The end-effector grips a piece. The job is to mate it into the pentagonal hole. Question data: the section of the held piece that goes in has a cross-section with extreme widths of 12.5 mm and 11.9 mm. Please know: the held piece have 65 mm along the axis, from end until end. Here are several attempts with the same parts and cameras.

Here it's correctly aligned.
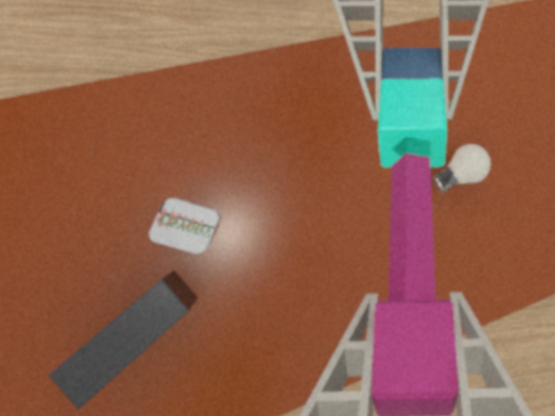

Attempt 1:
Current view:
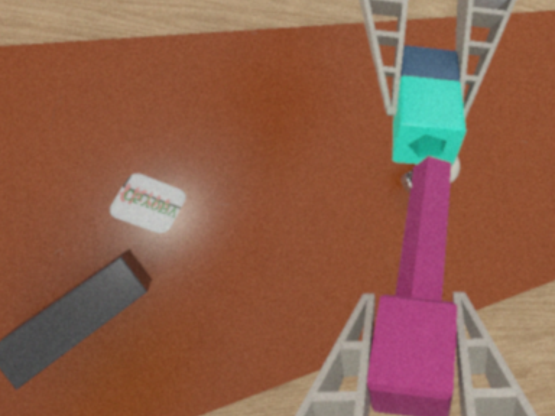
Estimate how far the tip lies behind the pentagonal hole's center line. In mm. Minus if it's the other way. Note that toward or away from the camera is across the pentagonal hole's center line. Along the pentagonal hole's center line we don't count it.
-0.6
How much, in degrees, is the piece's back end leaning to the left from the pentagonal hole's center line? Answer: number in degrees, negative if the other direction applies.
+7
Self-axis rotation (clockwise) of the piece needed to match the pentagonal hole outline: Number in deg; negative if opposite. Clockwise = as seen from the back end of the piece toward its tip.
+9
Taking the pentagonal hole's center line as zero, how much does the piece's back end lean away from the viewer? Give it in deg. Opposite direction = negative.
-3
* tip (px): (434, 168)
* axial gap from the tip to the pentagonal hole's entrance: 9.2 mm

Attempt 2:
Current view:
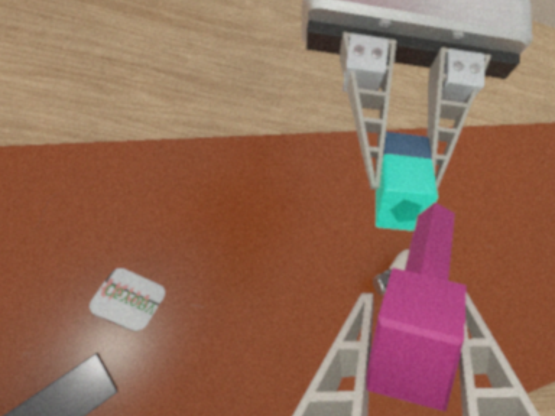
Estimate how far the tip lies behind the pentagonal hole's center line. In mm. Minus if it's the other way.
-19.0
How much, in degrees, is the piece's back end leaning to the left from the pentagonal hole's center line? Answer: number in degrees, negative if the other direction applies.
+9
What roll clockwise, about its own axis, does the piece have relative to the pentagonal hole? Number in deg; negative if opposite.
-1
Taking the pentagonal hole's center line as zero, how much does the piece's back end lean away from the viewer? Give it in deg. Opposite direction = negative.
-19
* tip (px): (436, 220)
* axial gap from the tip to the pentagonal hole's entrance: 24.2 mm

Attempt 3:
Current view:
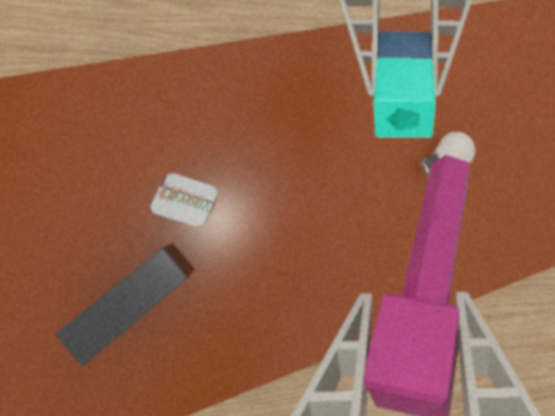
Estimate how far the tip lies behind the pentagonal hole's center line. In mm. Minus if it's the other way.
-7.7
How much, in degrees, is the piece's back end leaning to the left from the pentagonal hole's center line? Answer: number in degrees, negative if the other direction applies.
+13
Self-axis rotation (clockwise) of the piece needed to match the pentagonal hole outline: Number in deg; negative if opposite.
+6
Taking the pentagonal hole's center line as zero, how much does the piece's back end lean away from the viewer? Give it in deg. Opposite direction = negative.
0
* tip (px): (452, 167)
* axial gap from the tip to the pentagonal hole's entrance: 26.4 mm
